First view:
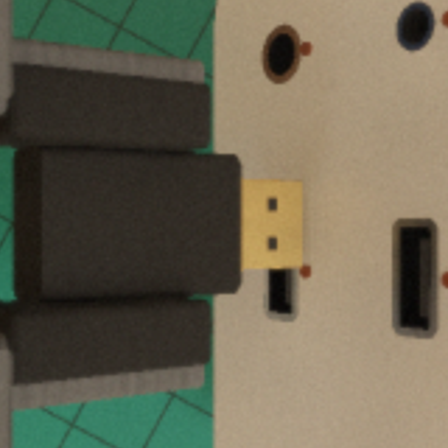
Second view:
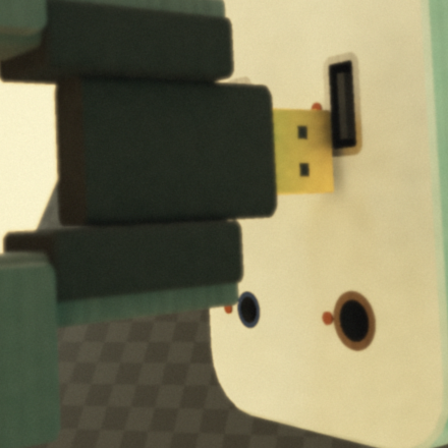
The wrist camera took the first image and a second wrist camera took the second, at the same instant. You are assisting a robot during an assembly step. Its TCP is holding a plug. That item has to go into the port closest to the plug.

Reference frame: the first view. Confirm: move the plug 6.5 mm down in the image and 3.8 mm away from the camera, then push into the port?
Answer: Yes. It's already straight, so go ahead.
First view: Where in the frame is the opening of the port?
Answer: [280, 269]
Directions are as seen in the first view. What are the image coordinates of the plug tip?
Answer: [292, 223]
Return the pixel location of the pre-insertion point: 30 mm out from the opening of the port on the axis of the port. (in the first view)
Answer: [101, 276]
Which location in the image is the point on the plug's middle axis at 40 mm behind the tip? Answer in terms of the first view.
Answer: [35, 223]
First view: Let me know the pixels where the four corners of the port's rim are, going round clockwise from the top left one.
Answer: [269, 226], [292, 226], [292, 314], [269, 311]
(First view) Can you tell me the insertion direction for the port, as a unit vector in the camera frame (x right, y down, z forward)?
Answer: [0.80, 0.00, 0.60]
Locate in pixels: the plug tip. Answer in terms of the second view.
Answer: [322, 152]
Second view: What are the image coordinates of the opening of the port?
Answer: [342, 105]
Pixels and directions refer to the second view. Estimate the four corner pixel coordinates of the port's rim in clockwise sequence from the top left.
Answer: [328, 64], [352, 59], [357, 146], [332, 149]
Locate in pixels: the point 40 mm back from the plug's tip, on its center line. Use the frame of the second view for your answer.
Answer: [77, 152]
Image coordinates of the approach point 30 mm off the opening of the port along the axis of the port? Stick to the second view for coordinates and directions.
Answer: [168, 97]
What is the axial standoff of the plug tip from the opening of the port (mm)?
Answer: 1.1 mm
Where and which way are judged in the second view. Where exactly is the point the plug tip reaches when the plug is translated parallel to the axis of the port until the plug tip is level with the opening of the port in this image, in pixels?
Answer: [327, 152]
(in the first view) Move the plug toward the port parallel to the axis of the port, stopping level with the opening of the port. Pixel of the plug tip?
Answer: [298, 224]
